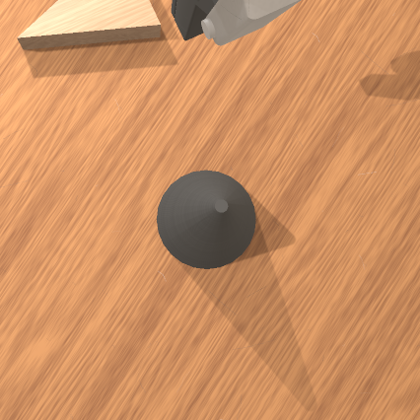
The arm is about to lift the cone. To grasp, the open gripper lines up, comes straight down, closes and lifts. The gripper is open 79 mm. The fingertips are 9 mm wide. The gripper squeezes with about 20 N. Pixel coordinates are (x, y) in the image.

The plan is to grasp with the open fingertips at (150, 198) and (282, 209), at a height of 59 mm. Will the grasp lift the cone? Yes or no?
Yes
